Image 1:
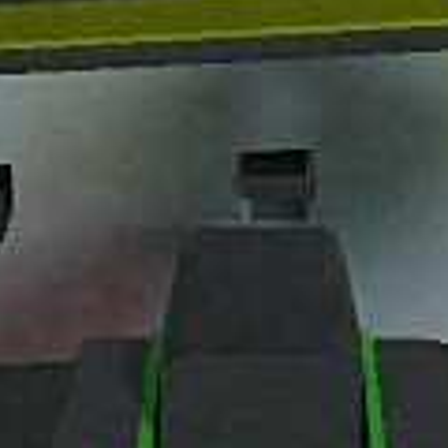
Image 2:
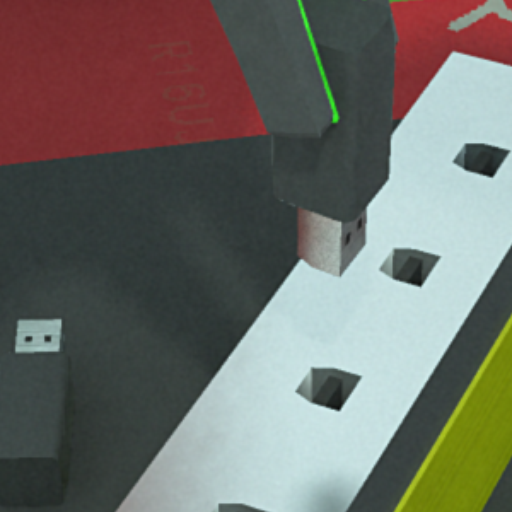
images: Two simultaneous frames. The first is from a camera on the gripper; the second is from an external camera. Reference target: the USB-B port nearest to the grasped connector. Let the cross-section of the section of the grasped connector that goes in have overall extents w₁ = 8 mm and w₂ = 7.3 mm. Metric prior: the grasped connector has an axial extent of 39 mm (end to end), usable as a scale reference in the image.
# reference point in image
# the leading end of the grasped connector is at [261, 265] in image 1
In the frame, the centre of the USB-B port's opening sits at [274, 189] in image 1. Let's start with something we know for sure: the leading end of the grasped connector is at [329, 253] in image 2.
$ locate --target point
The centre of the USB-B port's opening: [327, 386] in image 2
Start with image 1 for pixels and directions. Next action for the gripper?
Swing the grasped connector's tail end 2° toward the bottom of the picture, pivoting on its leading end. Roll it 3° anticlockwise, as seen from its tail end. Shift the grasped connector 0.6 mm to the right. Then push it straight in.
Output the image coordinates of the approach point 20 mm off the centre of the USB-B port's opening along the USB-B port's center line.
[269, 250]
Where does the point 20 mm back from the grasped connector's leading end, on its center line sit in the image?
[261, 345]
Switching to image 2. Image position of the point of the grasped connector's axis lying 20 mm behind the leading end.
[332, 140]
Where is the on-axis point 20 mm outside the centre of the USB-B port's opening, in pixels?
[326, 282]
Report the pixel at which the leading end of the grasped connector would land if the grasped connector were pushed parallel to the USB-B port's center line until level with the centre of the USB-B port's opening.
[330, 384]
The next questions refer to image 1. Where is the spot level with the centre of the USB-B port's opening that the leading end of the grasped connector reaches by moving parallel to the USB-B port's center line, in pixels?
[268, 187]
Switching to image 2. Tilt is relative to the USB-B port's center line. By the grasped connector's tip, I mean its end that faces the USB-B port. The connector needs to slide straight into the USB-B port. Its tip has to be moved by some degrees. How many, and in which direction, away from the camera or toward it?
3 degrees, toward the camera.
